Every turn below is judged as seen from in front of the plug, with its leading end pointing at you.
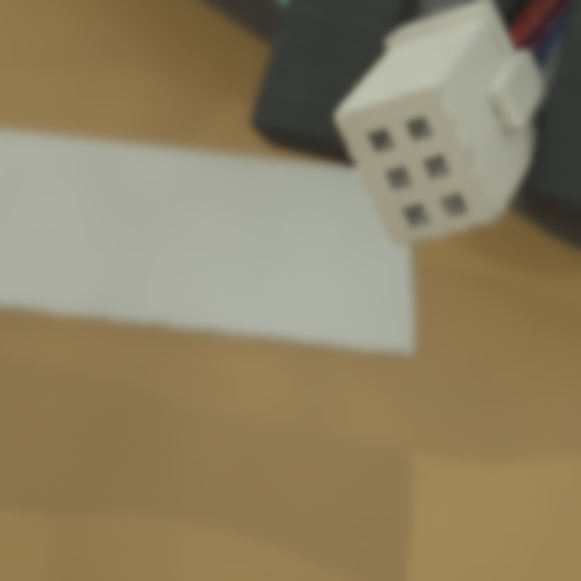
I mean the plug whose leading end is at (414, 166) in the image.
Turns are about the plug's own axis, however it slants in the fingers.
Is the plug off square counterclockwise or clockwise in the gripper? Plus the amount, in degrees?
31.2° counterclockwise
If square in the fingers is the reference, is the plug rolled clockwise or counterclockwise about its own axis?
counterclockwise
